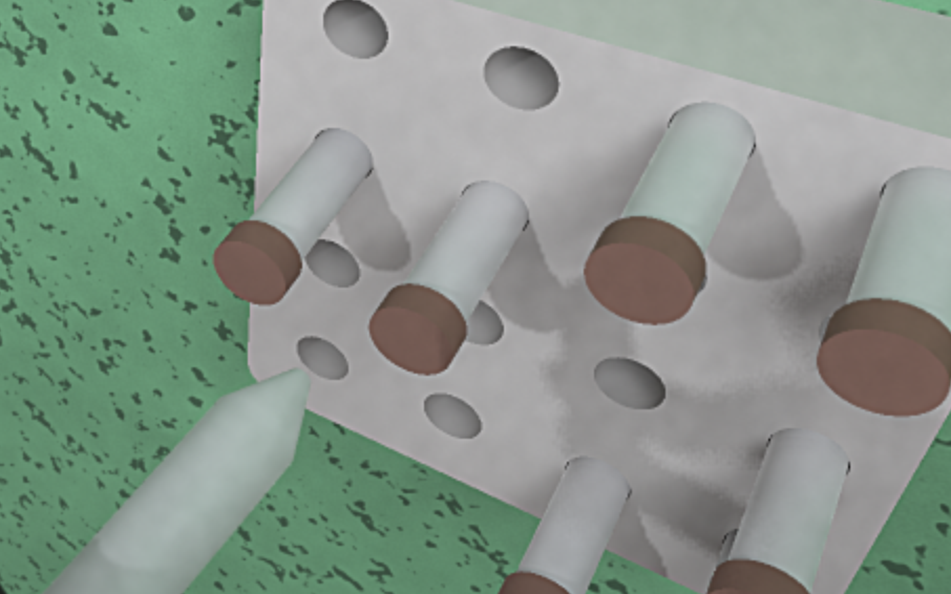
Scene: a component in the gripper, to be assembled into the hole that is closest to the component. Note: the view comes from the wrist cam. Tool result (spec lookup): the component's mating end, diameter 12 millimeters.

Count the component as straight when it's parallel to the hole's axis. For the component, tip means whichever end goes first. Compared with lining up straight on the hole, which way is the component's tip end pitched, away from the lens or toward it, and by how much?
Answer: Toward the lens, 6°
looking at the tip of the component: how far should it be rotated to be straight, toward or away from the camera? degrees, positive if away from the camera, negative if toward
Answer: +6°
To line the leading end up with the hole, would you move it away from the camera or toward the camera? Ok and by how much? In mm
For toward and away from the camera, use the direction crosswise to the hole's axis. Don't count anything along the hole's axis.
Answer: Away, 0.5 mm
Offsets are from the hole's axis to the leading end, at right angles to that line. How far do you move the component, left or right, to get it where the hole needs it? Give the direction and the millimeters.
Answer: 1.5 mm right
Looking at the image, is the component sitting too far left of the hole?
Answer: Yes
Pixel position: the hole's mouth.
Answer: (520, 78)
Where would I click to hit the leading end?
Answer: (301, 376)
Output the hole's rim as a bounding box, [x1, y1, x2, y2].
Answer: [483, 46, 559, 110]
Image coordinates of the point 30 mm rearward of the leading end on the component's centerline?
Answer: (161, 537)
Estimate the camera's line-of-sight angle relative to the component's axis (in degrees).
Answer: 60°
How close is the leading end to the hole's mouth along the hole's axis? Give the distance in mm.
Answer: 77.8 mm
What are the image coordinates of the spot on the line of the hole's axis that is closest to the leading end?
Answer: (310, 385)
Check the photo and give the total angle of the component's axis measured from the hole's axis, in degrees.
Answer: 8°
